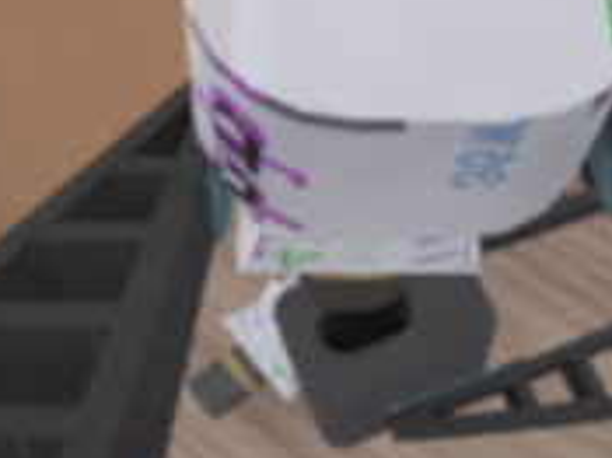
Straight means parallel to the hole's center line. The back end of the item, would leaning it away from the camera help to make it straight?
No
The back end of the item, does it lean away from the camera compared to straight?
Yes
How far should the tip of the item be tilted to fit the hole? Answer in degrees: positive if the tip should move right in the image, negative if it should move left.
+7°
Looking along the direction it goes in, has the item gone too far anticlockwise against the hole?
No
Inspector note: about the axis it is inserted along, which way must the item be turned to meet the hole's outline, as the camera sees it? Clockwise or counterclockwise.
counterclockwise
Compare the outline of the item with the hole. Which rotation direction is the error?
Clockwise
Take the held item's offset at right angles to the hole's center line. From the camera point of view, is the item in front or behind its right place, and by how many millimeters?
In front, 2 mm
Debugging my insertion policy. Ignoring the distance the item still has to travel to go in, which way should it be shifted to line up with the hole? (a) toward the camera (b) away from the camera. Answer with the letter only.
b
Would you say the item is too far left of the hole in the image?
Yes
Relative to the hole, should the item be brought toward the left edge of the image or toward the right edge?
It should be brought toward the right edge.
